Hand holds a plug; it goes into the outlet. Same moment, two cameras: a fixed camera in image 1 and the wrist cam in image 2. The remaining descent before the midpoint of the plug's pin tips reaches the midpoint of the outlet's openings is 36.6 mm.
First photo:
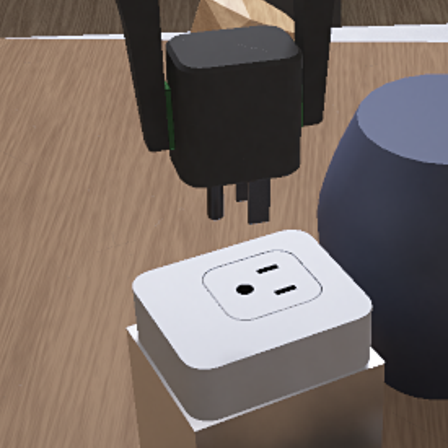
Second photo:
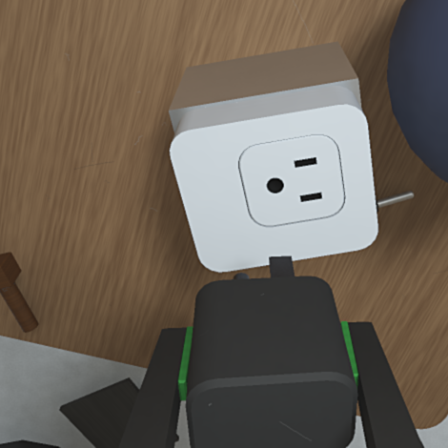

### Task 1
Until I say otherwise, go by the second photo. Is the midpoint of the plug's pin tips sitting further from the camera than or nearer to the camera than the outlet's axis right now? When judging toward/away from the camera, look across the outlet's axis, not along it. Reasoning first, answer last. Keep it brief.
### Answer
The second photo: tip at (262, 277), outlet at (292, 182)
The first photo: tip at (235, 213), outlet at (261, 284)
Let g be the gap along the axis, d the offset away from the second photo's camera, and s the offset to the right in the second photo
s ≈ -11.1 mm
In the second photo it looks 25.5 mm out along the axis: 0.43 g + 0.9 d + 0.06 s = 25.5
In the first photo it looks 20.6 mm out along the axis: 0.8 g - 0.57 d + 0.19 s = 20.6
Solving: g = 36.6 mm, d = 11.6 mm
Final answer: further

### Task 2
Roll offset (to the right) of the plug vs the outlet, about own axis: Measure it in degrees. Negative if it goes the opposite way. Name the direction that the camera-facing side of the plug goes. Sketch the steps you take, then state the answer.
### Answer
Across its tip, its midline runs from (232, 279) to (291, 276)
Matched to the outlet, that would run from (233, 283) to (290, 272)
So it's rolled about 9° to the right
Final answer: 9

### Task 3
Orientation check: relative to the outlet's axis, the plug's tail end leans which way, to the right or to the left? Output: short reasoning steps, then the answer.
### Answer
Tip at (262, 277)
50 mm back along its center line: (272, 412)
If it were straight, that would be at (263, 414)
The difference has a component of 9.2 px to the right
At about 4.83 px/mm, that's 9.2 / 4.83 = 1.9 mm
Its tail end leans asin(1.9 / 50) = 2° that way, so its tip points to the left
Final answer: right

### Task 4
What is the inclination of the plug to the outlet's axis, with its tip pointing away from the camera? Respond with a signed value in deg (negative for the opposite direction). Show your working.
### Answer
If it were straight, the plug would be seen about 34° from end-on
It's seen about 34° from end-on
Its tail end leans 34 - 34 = 0°
Final answer: 0
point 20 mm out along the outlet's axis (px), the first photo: (259, 231)
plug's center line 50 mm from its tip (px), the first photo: (233, 56)
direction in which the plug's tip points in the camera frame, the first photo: [-0.04, 0.84, 0.55]
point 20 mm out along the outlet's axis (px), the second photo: (296, 211)
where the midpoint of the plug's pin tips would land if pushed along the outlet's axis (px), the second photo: (261, 216)
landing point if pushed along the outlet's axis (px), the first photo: (240, 313)

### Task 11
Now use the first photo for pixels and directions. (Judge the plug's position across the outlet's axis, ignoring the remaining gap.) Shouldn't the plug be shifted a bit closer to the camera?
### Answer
No

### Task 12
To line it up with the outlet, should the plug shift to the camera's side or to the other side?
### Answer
the other side

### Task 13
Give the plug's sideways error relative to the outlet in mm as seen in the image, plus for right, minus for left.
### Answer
-7.1 mm

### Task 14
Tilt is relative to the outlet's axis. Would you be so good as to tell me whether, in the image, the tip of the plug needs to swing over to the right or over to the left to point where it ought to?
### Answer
It needs to swing 2° over to the right.

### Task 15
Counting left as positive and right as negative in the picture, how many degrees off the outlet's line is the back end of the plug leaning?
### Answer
-2°
